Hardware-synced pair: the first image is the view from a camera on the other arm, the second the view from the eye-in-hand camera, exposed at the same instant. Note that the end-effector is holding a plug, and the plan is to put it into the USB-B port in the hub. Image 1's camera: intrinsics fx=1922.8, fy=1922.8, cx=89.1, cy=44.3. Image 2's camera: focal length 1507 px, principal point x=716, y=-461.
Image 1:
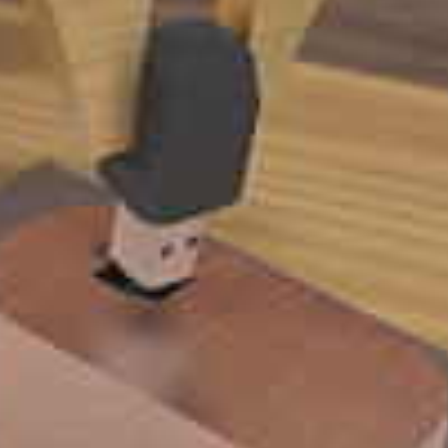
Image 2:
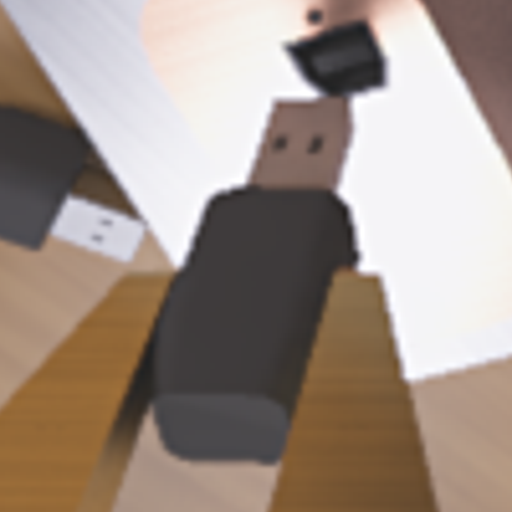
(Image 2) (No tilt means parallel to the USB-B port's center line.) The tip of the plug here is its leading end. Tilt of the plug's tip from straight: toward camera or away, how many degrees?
Toward, 7°

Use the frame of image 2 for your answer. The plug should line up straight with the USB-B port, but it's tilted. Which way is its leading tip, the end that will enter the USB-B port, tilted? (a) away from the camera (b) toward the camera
b

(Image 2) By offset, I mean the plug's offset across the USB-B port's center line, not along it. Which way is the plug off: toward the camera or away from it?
Away from the camera, 4 mm.

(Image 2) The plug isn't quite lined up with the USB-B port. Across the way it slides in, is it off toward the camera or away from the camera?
away

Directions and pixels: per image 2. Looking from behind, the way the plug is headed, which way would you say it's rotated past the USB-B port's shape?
Clockwise.
